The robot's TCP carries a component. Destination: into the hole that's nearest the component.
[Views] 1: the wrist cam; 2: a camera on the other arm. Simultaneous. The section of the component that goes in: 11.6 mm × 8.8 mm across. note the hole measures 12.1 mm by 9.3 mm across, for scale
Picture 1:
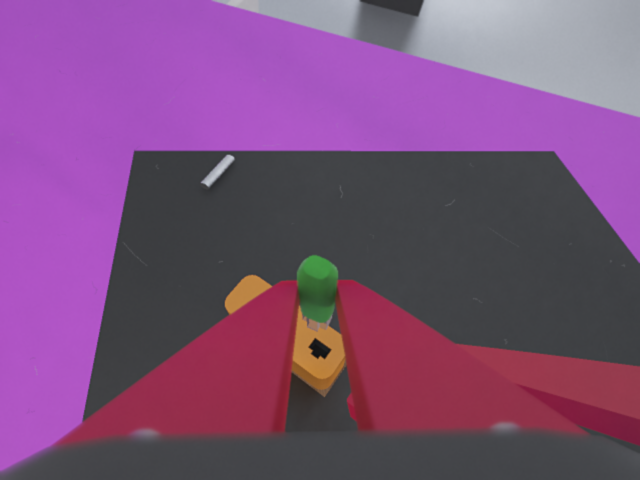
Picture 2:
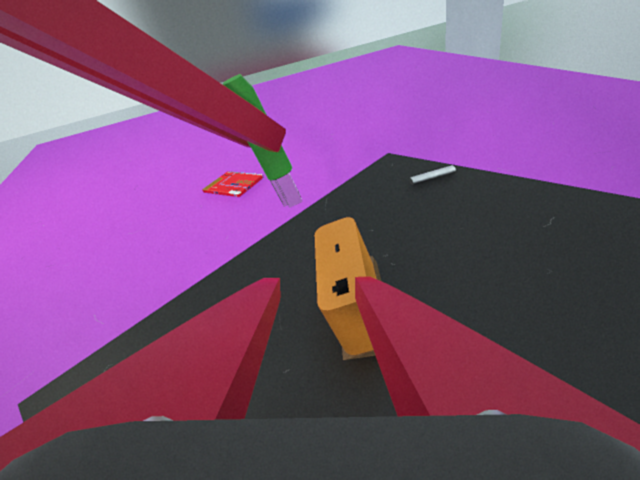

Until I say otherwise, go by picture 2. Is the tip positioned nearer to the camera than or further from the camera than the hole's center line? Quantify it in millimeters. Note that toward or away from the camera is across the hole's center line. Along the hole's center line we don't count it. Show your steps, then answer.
Picture 2: tip at (294, 199), hole at (342, 286)
Picture 1: tip at (317, 318), hole at (319, 348)
Let g be the gap along the axis, d the offset away from picture 2's camera, and s the offset to the right in picture 2
s ≈ -1.3 mm
In picture 2 it looks 44.8 mm out along the axis: 0.76 g + 0.65 d = 44.8
In picture 1 it looks -1.5 mm across the axis (right is positive): -0.94 d + 0.35 s = -1.5
Solving: g = 58.0 mm, d = 1.1 mm
Final answer: 1.1 mm further
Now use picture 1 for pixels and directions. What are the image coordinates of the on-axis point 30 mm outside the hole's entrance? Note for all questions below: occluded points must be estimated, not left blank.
(320, 334)
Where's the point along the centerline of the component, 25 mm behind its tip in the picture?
(317, 299)
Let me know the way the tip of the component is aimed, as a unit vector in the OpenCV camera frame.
[-0.01, 0.48, 0.88]
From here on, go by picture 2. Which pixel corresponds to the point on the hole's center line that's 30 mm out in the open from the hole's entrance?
(320, 245)
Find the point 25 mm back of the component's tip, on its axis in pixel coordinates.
(269, 151)
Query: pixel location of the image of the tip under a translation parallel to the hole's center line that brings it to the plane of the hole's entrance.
(339, 286)
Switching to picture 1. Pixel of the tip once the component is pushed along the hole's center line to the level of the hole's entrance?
(317, 349)
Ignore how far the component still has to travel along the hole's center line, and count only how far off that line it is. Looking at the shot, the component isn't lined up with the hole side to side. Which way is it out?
Left
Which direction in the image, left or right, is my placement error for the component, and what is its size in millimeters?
Left, 1.5 mm
